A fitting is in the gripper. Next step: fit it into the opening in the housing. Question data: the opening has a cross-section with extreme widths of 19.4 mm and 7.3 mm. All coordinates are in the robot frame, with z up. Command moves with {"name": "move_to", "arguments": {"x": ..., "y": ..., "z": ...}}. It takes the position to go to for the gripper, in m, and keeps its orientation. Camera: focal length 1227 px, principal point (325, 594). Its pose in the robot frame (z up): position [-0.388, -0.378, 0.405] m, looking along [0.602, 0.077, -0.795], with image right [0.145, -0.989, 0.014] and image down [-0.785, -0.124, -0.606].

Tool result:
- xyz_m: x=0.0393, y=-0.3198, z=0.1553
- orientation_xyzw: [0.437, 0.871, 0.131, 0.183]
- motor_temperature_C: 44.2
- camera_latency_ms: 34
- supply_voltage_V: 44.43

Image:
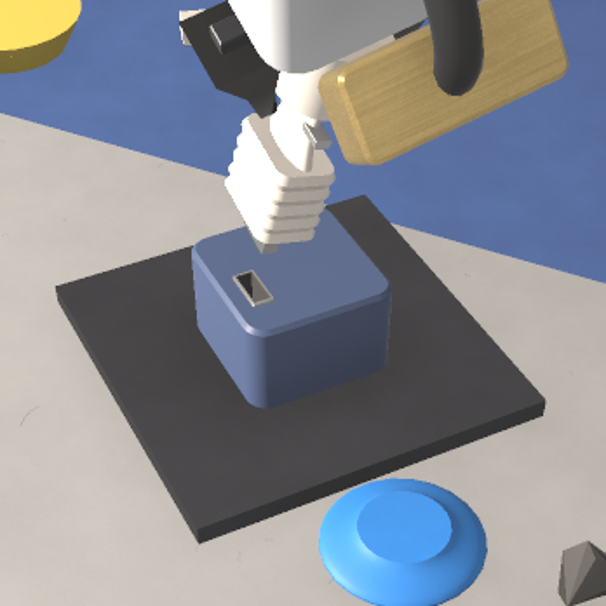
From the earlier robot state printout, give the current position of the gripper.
x=0.0393, y=-0.3198, z=0.1553
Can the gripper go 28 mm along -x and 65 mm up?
{"name": "move_to", "arguments": {"x": 0.0113, "y": -0.3198, "z": 0.2203}}
